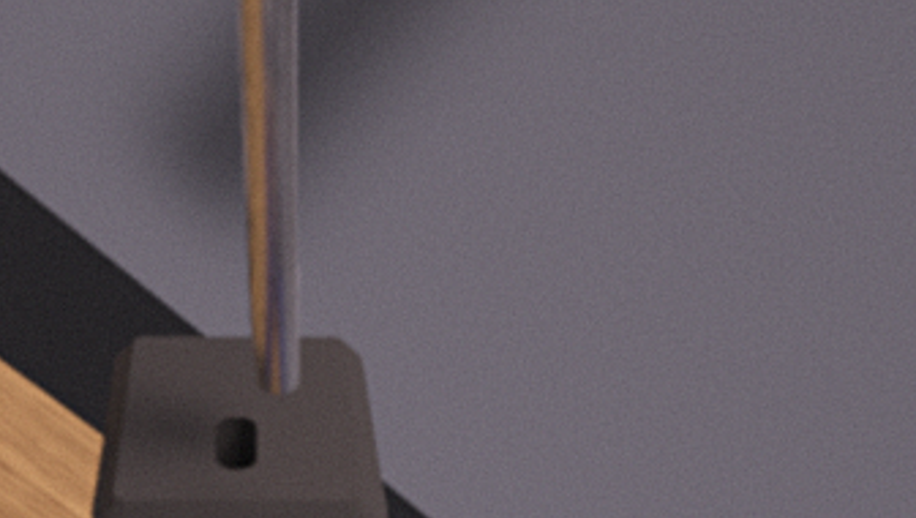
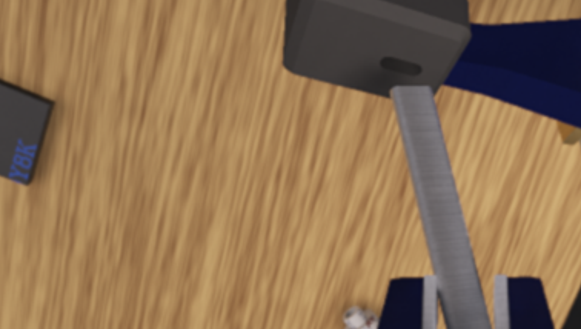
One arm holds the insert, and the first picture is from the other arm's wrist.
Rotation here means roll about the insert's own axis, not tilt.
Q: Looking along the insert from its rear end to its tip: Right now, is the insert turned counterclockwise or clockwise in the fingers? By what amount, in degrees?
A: clockwise, 21°

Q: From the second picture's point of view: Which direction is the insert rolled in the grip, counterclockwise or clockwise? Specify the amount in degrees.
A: clockwise, 21°

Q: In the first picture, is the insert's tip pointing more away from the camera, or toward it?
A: away

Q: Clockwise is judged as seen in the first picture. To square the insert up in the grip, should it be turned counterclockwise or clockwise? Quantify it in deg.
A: counterclockwise, 21°
